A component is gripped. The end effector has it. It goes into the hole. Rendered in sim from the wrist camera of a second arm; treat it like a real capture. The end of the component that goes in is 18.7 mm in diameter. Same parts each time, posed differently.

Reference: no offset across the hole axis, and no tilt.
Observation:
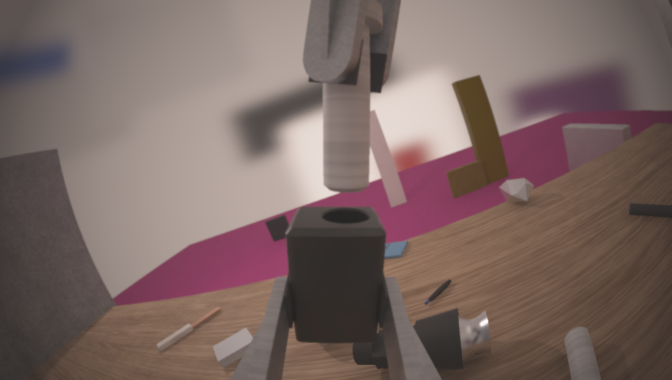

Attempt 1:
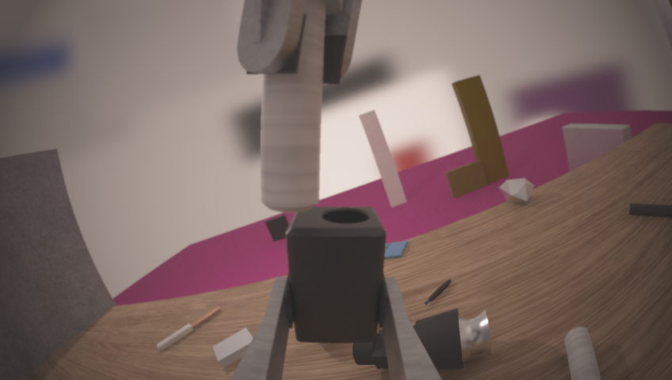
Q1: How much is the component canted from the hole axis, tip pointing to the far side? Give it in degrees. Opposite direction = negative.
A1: -2
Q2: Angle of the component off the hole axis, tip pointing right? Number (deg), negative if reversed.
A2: -2
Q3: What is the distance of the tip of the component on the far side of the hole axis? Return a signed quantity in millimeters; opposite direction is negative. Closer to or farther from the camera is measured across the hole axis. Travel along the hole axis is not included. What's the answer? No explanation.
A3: -22.8
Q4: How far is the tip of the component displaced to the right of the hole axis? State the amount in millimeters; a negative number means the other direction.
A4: -20.2
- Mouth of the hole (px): (345,215)
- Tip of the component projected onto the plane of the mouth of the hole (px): (292,236)
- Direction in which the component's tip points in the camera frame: [-0.03, 0.98, 0.18]
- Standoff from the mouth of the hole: 10.7 mm

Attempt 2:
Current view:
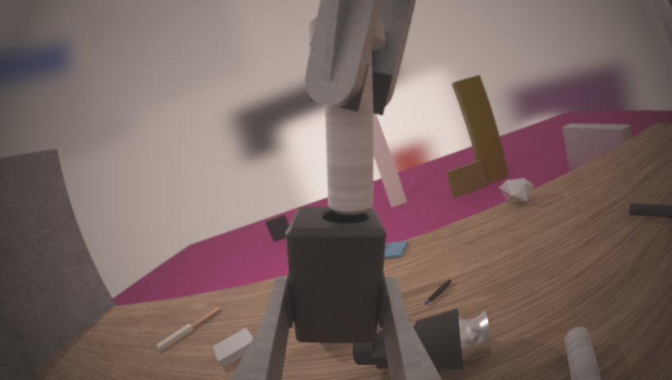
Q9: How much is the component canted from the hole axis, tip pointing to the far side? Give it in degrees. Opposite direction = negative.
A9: +2
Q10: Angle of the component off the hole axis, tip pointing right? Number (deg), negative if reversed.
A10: +1
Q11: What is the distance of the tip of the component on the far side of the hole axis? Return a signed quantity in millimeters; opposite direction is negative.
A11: +0.3
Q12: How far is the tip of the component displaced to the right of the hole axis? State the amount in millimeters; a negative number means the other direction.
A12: +2.0
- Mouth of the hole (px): (345,215)
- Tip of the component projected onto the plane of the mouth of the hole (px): (350,214)
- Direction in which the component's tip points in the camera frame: [0.03, 0.97, 0.26]
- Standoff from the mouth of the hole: 2.7 mm
